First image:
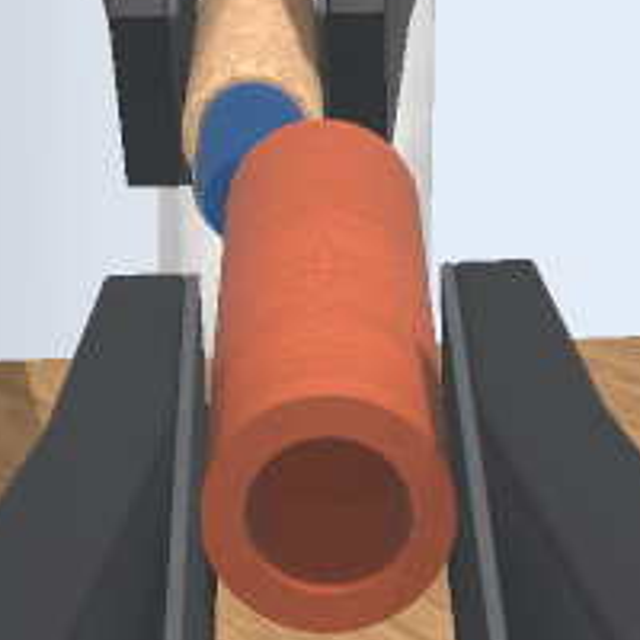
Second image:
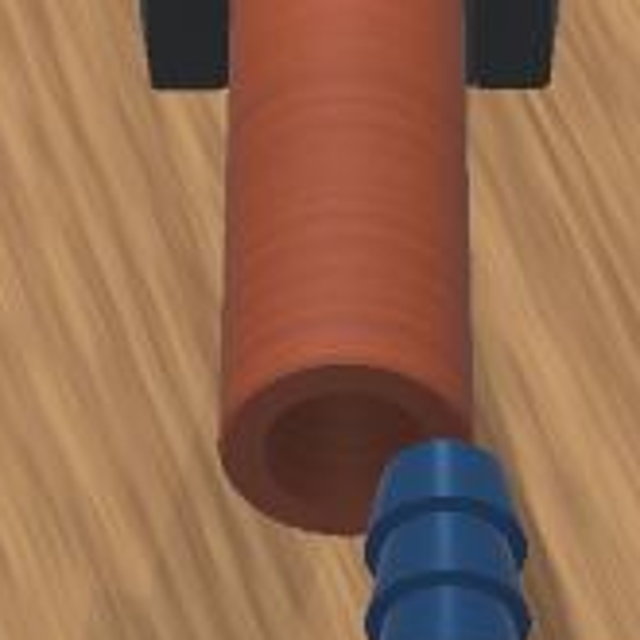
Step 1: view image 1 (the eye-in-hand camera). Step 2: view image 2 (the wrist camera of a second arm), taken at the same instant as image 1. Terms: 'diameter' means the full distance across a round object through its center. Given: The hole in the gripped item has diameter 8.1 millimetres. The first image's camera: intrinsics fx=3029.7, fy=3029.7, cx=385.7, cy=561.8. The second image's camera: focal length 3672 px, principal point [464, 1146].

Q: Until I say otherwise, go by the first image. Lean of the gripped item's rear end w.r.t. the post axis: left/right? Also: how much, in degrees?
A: 0.4 degrees left

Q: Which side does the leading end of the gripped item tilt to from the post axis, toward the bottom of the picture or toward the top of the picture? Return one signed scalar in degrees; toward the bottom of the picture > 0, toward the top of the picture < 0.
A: -1.3
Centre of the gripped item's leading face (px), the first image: [323, 212]
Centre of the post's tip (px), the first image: [250, 202]
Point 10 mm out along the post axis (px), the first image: [249, 245]
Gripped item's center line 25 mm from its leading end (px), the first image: [325, 338]
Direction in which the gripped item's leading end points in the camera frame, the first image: [-0.02, -0.39, 0.92]
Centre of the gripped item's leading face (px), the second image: [346, 452]
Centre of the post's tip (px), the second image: [443, 483]
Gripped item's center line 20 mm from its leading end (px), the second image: [347, 165]
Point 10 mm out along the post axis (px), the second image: [439, 330]
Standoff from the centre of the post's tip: 2.2 mm
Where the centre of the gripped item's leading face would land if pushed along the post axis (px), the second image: [346, 487]
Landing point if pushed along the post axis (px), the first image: [322, 203]

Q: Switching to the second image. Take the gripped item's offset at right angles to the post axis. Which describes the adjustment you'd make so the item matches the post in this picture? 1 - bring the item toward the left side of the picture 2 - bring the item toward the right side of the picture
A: 2
